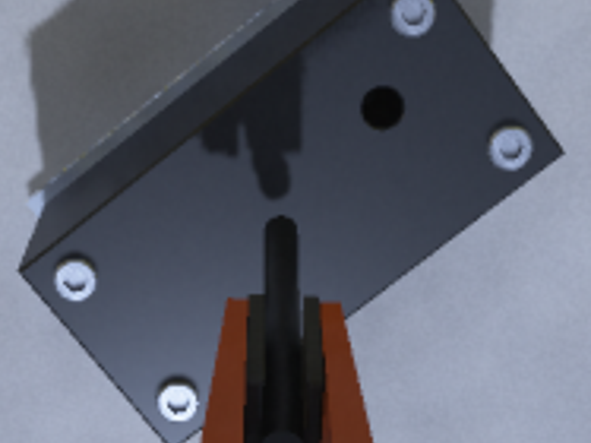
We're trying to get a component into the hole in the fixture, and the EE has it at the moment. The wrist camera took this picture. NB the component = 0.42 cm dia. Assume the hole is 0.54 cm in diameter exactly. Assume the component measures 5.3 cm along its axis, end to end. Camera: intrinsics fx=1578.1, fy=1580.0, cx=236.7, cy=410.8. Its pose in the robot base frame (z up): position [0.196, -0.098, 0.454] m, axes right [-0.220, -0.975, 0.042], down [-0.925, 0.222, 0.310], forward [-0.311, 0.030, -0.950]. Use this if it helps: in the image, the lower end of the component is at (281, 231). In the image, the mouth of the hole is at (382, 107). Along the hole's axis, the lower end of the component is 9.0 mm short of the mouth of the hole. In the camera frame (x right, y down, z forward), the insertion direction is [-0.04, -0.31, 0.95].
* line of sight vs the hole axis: 10.4°
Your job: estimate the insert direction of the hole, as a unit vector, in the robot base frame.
[0.00, 0.00, -1.00]
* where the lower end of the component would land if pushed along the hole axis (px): (276, 217)
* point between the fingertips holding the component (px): (281, 338)
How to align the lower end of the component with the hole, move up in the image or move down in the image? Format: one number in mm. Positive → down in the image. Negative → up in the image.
-14.1
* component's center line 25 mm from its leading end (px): (281, 320)
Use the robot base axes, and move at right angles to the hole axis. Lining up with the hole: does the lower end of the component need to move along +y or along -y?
-y
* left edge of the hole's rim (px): (362, 108)
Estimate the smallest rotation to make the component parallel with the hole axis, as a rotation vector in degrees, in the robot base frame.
[6, 11, 0]
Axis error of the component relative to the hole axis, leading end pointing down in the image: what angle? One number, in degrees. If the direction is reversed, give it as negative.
-11.7
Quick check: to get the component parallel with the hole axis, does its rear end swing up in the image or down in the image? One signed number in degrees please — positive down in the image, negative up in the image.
-11.7
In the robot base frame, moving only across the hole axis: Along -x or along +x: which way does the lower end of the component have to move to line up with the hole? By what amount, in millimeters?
10.7 mm +x
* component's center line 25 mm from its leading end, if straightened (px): (296, 276)
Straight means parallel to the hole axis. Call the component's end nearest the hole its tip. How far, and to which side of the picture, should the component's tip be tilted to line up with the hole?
3.6° to the left
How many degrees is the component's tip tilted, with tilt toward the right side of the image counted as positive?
3.6°
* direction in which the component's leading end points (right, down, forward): [0.02, -0.50, 0.87]
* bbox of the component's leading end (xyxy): [264, 215, 297, 246]
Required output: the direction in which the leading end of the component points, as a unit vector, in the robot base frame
[0.18, -0.11, -0.98]
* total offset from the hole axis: 19.6 mm
